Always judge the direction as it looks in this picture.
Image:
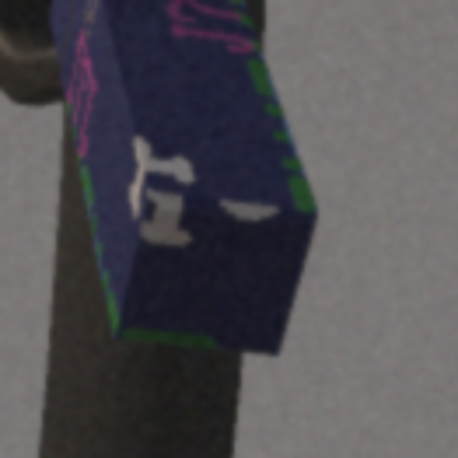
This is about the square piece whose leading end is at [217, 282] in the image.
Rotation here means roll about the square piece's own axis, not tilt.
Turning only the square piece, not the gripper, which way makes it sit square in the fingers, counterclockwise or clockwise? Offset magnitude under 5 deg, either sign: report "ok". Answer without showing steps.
Counterclockwise
